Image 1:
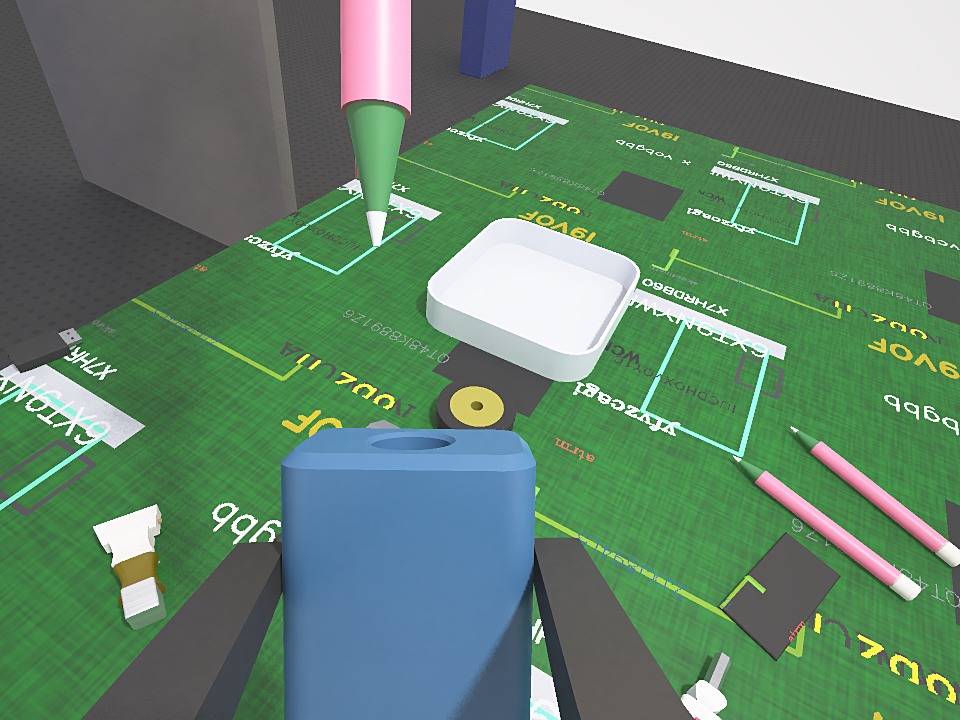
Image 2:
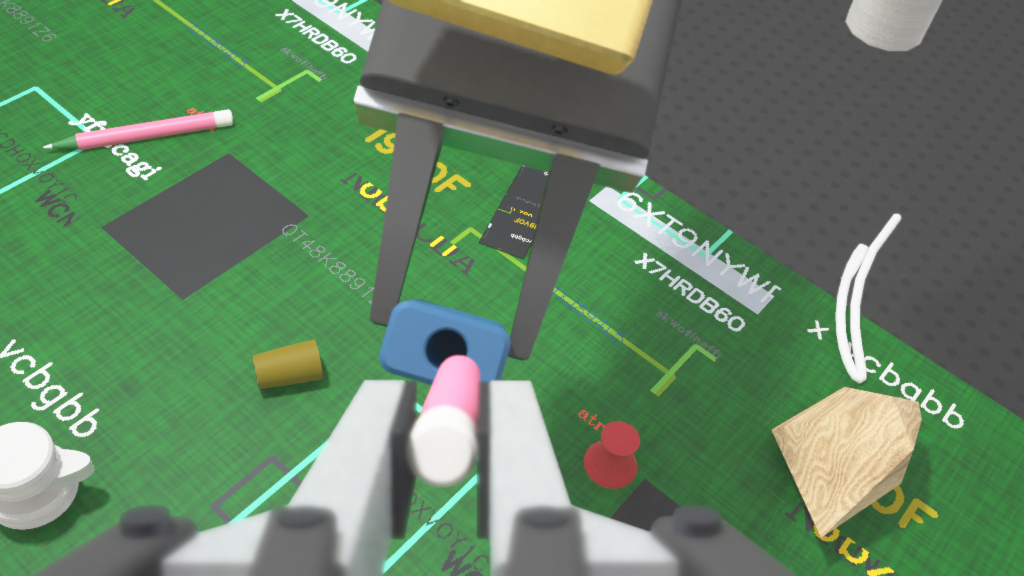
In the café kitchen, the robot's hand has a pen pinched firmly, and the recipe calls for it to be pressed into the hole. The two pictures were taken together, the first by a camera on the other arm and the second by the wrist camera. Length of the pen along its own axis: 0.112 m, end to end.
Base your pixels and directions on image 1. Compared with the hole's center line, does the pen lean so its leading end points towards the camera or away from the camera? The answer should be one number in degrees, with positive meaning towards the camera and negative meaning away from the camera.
1
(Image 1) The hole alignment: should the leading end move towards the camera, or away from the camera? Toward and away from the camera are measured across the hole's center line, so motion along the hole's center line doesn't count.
towards
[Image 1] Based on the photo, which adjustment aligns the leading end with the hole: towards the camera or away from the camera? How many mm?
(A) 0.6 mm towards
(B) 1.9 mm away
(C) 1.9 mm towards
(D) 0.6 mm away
C
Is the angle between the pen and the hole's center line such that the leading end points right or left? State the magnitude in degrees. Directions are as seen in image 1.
0°
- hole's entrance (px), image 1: (411, 440)
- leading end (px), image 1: (376, 246)
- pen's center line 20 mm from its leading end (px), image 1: (376, 108)
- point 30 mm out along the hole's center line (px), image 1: (412, 238)
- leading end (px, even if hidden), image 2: (461, 368)
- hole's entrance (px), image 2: (446, 350)
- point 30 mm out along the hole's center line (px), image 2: (441, 358)
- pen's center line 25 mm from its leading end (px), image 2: (458, 379)
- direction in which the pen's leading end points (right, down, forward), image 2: [-0.03, -0.02, 1.00]
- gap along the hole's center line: 28.9 mm
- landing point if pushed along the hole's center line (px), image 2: (463, 359)
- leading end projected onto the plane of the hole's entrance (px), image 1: (376, 438)
